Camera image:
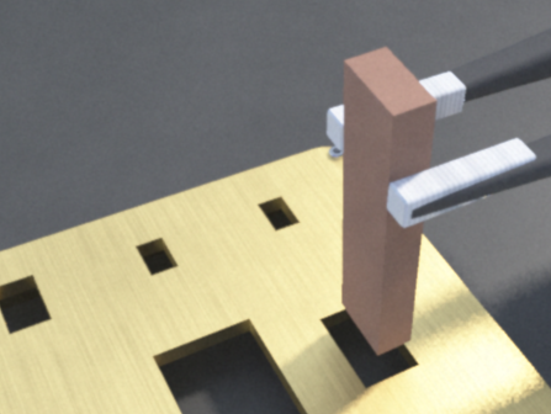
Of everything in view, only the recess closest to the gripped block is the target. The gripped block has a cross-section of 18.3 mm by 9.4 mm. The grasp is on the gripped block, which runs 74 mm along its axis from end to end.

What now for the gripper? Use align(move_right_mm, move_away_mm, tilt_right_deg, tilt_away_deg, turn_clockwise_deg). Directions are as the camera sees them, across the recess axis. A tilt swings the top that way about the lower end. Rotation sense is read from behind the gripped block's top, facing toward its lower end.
align(-1.3, -0.9, 1, 2, 0)
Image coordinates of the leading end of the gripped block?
(375, 321)
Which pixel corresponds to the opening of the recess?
(368, 341)
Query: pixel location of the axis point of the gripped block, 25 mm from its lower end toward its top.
(379, 255)
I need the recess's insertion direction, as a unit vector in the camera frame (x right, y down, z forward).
[-0.04, 0.66, 0.75]
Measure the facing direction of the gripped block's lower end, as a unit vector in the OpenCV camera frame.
[-0.02, 0.64, 0.77]
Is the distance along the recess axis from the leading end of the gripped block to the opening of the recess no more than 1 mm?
no
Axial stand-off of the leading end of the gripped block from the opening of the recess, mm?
7 mm
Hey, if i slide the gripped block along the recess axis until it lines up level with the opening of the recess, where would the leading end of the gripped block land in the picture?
(373, 339)
